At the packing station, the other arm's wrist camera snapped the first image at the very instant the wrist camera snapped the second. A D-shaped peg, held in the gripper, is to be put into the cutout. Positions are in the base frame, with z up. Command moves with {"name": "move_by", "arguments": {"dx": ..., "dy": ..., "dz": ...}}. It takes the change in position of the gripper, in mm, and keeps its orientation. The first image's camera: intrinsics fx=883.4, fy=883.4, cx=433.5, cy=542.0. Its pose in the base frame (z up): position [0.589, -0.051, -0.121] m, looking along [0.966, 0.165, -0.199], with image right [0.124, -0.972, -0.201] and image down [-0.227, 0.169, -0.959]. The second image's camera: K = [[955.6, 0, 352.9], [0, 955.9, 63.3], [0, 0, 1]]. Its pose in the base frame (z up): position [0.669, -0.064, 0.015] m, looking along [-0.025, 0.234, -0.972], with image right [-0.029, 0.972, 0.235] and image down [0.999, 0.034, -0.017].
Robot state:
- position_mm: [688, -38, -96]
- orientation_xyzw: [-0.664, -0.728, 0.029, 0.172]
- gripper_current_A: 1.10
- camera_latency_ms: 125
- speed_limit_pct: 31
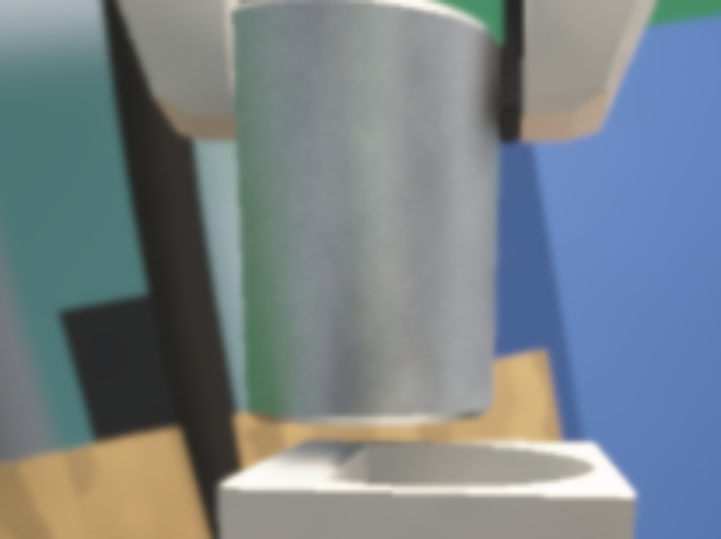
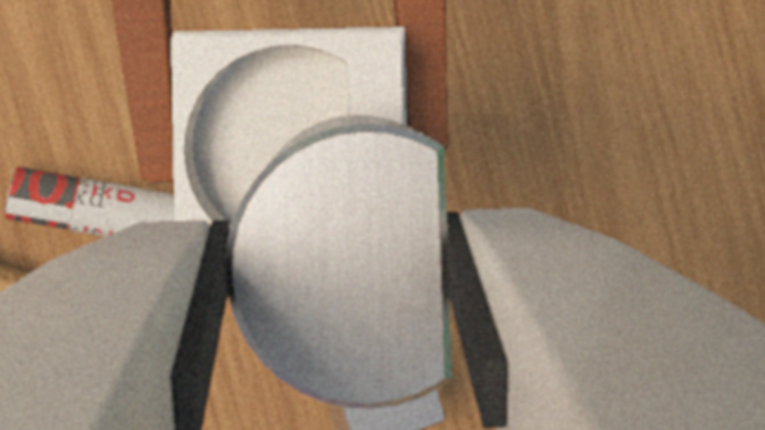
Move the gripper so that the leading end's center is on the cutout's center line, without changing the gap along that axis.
{"name": "move_by", "arguments": {"dx": -10, "dy": -11, "dz": -2}}
